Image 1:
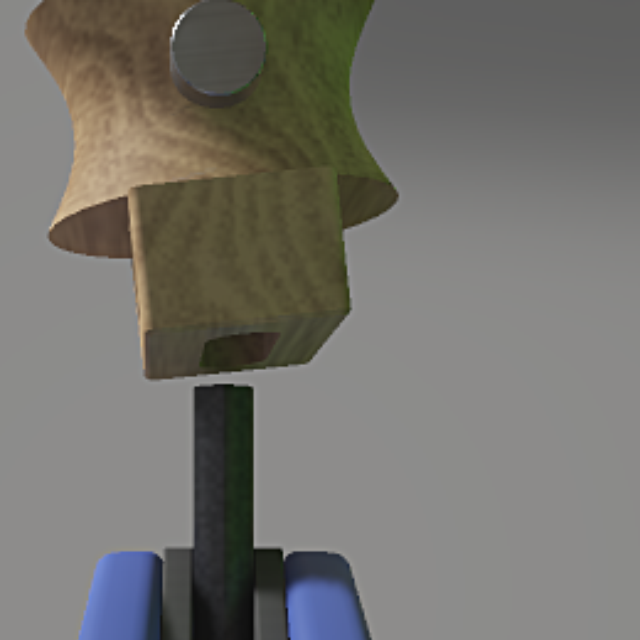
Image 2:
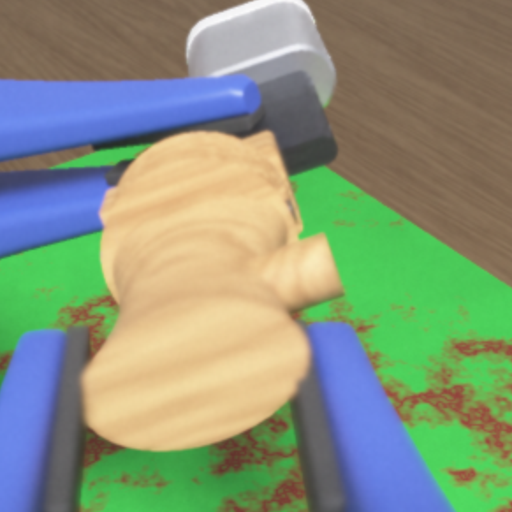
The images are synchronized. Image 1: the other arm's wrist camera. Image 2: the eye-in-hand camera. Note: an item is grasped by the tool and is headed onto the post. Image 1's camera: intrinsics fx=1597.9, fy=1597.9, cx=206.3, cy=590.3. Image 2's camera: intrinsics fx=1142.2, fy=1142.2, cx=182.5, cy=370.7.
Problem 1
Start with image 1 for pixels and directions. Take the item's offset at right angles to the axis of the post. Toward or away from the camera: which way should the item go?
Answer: Away from the camera
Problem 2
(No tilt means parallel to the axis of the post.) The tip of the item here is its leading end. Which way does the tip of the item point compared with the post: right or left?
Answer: Right
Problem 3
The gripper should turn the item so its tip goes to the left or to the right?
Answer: So the tip goes to the left.
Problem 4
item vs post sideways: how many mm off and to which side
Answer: 1.0 mm, right
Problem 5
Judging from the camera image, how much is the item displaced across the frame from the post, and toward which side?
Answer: 1.0 mm toward the right
